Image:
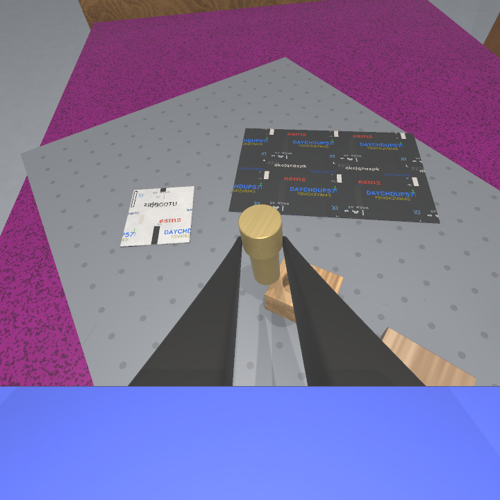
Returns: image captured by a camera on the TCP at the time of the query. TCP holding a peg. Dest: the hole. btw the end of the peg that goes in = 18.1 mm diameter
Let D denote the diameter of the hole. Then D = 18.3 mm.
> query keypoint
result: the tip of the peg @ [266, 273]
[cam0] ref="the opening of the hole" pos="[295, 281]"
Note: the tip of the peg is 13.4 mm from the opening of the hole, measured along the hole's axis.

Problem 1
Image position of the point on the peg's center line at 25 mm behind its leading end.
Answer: [264, 252]
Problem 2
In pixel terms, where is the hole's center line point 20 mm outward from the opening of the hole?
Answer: [297, 266]
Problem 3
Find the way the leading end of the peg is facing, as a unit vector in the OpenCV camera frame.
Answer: [0.10, 0.57, 0.82]
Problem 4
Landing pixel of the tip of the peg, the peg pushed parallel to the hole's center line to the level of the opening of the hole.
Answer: [266, 282]
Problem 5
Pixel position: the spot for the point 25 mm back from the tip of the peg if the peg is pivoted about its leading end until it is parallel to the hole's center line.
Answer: [266, 252]
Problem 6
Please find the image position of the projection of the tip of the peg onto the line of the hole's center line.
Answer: [297, 272]
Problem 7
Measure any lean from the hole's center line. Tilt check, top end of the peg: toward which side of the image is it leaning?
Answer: Left
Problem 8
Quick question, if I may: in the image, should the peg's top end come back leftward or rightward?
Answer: It should come back 3.2° rightward.
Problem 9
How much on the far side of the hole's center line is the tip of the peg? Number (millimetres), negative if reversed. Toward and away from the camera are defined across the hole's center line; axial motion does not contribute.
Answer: -3
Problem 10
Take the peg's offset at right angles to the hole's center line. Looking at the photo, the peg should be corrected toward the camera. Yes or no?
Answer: No
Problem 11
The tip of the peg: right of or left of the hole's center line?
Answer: Left
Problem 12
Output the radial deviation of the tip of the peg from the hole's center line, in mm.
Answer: 20
